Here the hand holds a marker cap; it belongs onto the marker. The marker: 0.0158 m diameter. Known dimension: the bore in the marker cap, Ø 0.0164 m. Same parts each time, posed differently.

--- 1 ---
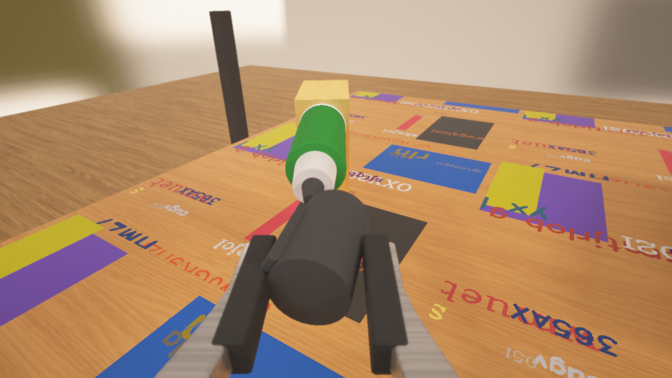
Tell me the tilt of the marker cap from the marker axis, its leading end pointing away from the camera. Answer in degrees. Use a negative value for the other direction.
-1

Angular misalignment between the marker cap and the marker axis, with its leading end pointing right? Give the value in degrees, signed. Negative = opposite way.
11

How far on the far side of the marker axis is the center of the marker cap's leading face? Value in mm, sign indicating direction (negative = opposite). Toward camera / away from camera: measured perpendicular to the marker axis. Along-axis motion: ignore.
2.3

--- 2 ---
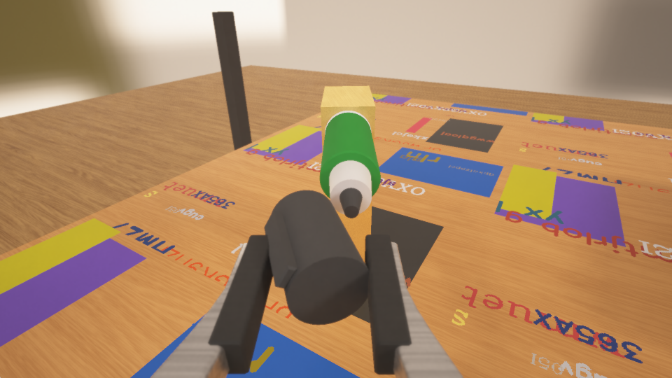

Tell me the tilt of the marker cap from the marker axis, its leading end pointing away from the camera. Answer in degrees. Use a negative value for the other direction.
2

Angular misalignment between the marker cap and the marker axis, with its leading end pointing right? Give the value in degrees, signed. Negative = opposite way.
-17

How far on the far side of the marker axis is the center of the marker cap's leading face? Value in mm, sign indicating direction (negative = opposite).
1.1

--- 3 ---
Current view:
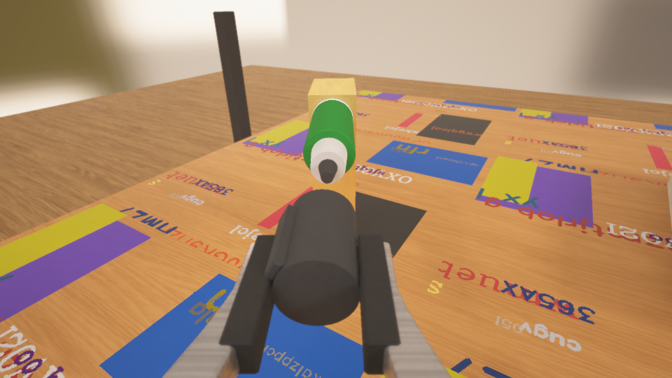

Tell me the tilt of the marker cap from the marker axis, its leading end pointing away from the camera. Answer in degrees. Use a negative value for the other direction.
0

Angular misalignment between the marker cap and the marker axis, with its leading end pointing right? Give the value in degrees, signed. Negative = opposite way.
0

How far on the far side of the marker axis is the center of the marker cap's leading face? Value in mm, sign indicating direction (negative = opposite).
-0.1

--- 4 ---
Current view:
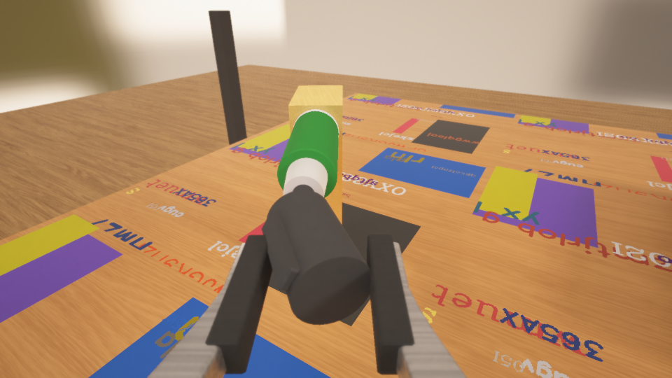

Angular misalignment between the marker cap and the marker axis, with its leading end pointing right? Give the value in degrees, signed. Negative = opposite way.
-20

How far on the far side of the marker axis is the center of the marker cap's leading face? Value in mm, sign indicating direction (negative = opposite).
-0.1
